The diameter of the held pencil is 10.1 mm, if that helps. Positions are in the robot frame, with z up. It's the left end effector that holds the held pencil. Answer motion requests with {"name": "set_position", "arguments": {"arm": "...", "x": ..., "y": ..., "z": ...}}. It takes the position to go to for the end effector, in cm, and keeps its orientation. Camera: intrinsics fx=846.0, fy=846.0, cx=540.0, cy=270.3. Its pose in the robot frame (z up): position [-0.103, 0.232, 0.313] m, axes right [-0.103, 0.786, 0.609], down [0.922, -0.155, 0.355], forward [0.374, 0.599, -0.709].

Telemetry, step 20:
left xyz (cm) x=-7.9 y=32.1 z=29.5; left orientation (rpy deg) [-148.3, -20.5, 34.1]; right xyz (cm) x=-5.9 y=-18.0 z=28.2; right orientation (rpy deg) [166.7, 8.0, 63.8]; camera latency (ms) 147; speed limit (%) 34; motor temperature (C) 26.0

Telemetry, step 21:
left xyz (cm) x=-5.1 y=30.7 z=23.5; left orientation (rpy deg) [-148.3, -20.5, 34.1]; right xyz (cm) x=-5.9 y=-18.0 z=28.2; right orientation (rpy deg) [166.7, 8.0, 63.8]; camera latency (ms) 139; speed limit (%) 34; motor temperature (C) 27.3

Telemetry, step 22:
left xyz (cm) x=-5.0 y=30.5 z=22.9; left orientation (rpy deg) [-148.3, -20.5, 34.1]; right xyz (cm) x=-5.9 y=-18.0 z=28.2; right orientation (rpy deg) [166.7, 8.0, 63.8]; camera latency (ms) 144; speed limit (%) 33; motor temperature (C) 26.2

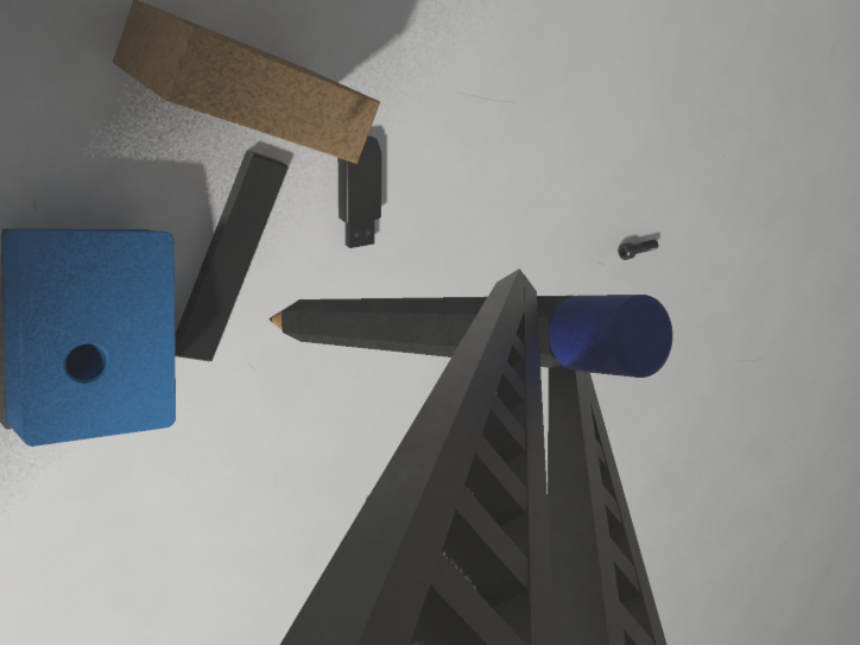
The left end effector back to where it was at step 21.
{"name": "set_position", "arguments": {"arm": "left", "x": -5.1, "y": 30.7, "z": 23.5}}
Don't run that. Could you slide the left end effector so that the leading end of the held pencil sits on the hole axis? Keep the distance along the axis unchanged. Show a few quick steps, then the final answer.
Now at x=-5.0 y=30.5 z=22.9
Move by x=1.6 y=-2.7 z=0.6
x: -5.0 + 1.6 = -3.4
y: 30.5 - 2.7 = 27.8
z: 22.9 + 0.6 = 23.5
Answer: {"name": "set_position", "arguments": {"arm": "left", "x": -3.4, "y": 27.8, "z": 23.5}}
